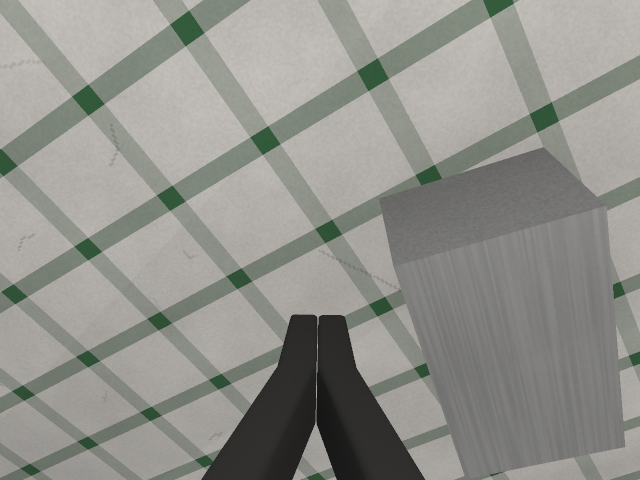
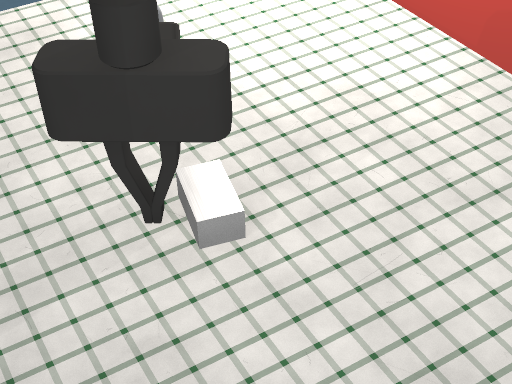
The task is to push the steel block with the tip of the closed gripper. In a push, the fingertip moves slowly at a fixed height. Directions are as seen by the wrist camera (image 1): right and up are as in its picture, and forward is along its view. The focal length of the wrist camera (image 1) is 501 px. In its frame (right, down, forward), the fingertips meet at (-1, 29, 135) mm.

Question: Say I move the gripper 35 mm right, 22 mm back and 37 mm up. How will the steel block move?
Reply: It slides, and turns clockwise by about 40° (seen from above).

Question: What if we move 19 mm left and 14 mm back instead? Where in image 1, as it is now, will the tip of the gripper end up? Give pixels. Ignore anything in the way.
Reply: (236, 358)
